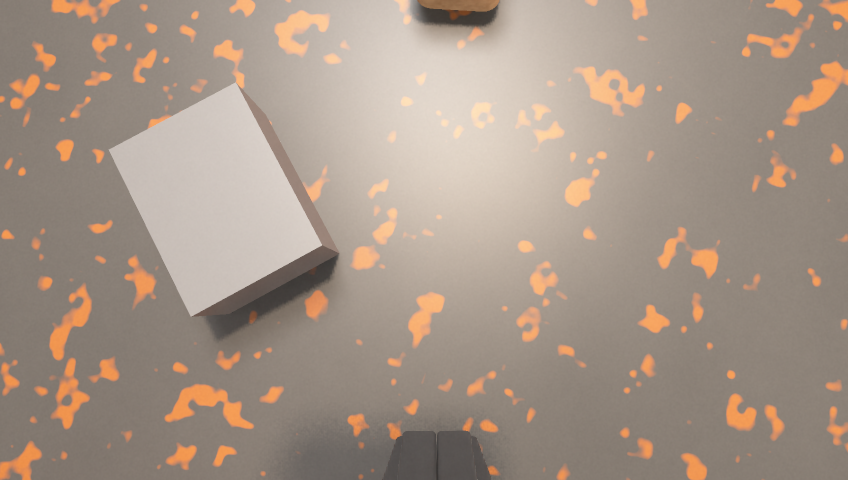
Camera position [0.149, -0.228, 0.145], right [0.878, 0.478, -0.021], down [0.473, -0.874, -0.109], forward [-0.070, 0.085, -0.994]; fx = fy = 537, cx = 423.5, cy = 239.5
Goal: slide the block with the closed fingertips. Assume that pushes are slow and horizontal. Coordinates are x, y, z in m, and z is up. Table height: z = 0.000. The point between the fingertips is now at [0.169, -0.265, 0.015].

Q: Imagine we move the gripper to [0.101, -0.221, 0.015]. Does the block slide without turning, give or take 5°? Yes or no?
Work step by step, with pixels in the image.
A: The push goes from [436, 479] to [278, 177].
In the image, it goes mostly up.
The center of mass is at [232, 205]. Projected to the push's height, it's at [226, 202].
The push's line passes right of the center of mass.
Pushing up, right of the center of mass, turns it counterclockwise.
Answer: No

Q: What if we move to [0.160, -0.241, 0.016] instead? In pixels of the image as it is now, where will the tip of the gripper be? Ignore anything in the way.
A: [450, 367]
